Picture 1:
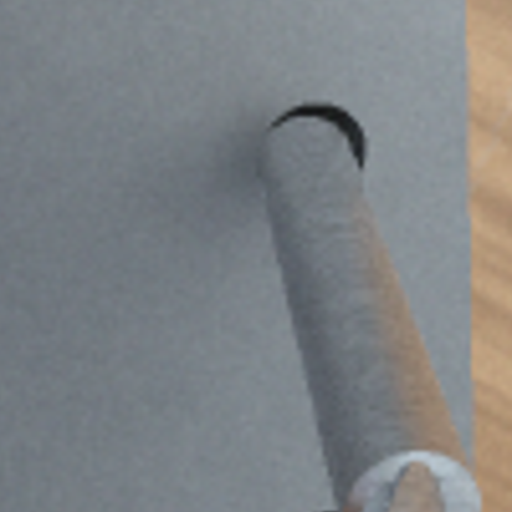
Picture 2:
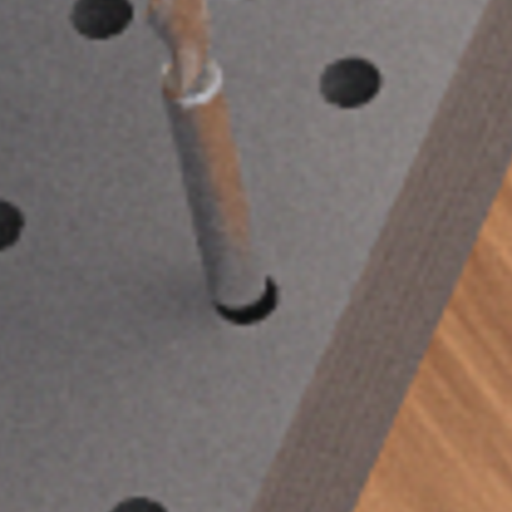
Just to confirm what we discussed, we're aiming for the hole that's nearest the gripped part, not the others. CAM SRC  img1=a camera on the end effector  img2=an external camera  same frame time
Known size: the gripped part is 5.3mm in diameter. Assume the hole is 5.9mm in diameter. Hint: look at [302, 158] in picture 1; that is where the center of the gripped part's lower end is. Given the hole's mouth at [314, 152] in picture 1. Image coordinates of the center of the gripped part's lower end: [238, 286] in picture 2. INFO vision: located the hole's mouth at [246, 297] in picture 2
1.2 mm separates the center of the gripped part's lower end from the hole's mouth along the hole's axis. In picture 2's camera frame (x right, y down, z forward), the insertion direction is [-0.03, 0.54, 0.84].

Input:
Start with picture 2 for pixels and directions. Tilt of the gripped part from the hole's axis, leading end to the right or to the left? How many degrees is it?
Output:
0 deg
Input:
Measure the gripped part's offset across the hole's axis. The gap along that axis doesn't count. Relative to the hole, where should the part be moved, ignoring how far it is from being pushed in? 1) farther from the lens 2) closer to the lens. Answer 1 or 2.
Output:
2
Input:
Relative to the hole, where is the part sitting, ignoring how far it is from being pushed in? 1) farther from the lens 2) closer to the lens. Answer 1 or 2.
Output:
1
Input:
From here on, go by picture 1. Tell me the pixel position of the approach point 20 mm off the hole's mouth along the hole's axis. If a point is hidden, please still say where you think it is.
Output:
[372, 331]
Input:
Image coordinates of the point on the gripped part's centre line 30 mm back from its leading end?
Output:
[398, 472]
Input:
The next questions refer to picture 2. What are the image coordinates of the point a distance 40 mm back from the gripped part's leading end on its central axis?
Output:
[179, 30]
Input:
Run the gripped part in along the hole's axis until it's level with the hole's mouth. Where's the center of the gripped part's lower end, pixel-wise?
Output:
[239, 293]
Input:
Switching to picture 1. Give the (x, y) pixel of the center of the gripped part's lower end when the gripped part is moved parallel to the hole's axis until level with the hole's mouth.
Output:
[300, 149]
